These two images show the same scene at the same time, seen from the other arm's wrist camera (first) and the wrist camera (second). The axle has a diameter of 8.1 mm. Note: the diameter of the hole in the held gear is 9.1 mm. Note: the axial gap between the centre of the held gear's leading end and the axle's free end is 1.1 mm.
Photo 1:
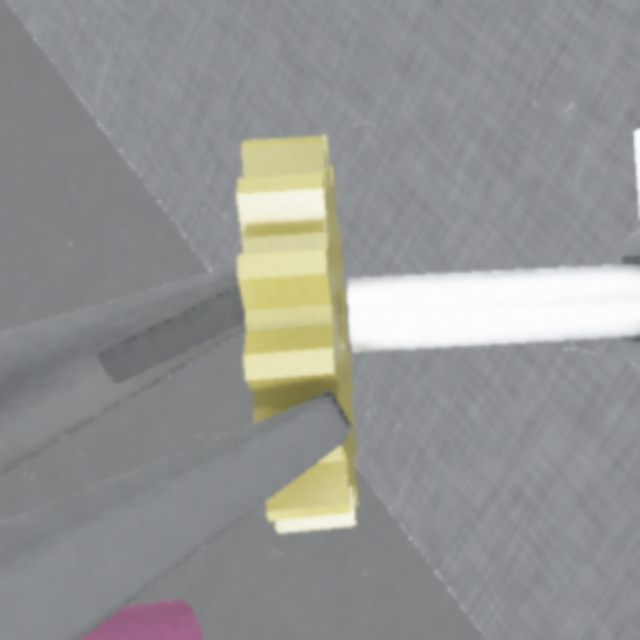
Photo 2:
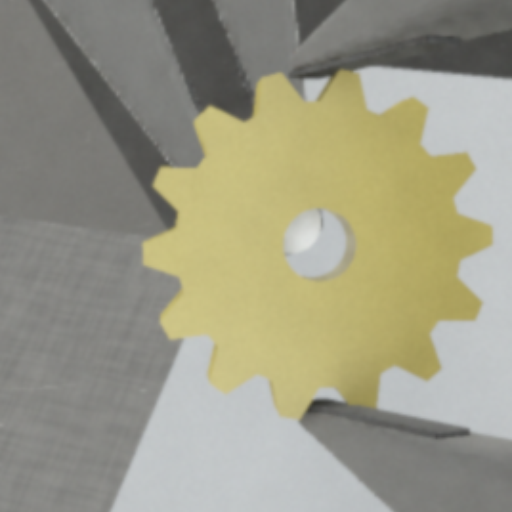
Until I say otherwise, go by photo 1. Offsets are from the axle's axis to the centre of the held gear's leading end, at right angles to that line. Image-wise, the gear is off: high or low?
Low
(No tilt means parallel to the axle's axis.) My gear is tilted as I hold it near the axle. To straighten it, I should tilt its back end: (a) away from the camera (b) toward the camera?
b
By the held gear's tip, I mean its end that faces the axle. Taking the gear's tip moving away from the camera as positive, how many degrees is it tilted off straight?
-2°
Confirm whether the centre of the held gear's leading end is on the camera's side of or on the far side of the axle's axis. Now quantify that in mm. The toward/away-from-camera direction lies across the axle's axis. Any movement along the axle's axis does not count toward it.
far side, 3.4 mm
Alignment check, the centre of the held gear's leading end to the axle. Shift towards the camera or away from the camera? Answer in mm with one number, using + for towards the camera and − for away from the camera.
3.4
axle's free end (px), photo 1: (350, 315)
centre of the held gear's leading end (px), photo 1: (341, 328)
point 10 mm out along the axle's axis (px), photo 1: (256, 320)
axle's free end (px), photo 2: (290, 222)
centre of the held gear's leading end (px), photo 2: (311, 242)
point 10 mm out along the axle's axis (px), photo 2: (296, 223)
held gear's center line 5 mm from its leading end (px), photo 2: (316, 243)
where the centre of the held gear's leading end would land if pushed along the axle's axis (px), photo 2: (310, 242)
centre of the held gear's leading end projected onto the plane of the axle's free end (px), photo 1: (350, 328)
